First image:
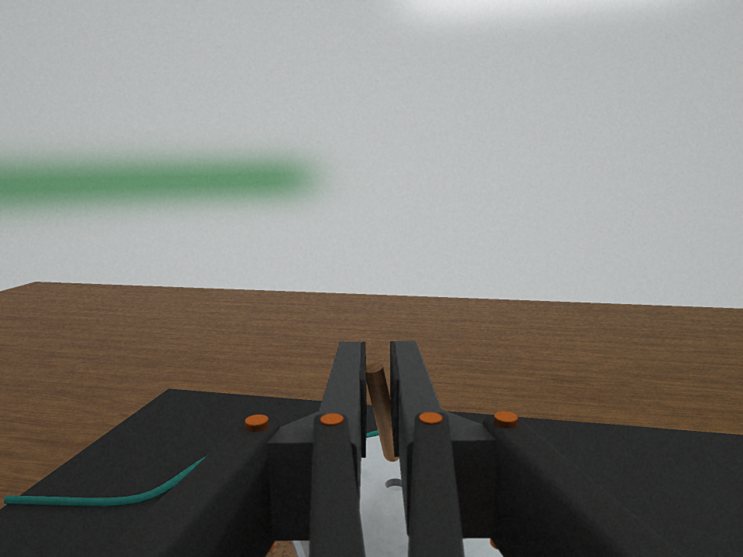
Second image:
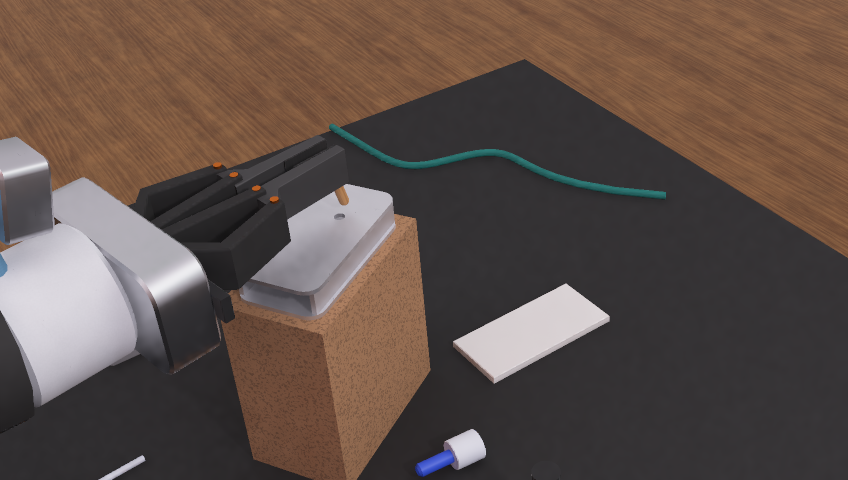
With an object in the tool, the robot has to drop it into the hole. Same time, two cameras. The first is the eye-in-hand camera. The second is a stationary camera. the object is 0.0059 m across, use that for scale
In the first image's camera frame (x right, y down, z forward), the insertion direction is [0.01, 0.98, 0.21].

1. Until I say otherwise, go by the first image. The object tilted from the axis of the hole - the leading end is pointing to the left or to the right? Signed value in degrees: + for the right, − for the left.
10
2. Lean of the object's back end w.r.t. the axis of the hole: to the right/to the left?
Left
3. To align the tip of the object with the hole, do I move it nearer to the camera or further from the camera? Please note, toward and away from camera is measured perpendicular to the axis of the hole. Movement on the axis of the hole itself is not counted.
Nearer
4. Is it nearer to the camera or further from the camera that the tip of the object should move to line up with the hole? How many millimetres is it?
5.7 mm nearer
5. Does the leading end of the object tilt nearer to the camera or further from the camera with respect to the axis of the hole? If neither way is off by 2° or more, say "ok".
Further
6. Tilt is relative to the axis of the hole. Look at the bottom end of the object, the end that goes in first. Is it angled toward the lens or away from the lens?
away
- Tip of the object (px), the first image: [393, 459]
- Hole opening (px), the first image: [395, 484]
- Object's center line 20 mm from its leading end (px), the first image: [382, 407]
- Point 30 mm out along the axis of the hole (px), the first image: [395, 394]
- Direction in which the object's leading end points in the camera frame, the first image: [0.19, 0.91, 0.36]
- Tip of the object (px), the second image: [345, 204]
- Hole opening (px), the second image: [339, 216]
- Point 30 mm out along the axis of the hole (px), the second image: [333, 172]
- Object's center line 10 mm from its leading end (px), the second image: [339, 190]
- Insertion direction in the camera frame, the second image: [0.08, 0.80, 0.59]
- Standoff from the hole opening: 5.2 mm
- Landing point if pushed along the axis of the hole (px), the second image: [346, 212]
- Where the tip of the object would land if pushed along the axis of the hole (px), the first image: [394, 474]
